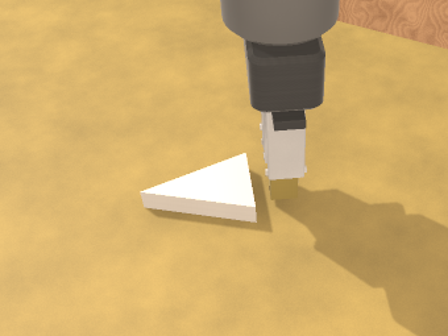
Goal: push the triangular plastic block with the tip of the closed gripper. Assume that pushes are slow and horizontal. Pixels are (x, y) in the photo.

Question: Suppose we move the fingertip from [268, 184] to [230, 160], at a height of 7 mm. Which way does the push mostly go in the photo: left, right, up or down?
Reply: left

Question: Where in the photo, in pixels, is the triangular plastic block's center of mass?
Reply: [215, 190]

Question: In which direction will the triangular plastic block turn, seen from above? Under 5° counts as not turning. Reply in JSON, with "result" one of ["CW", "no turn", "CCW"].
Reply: {"result": "CCW"}
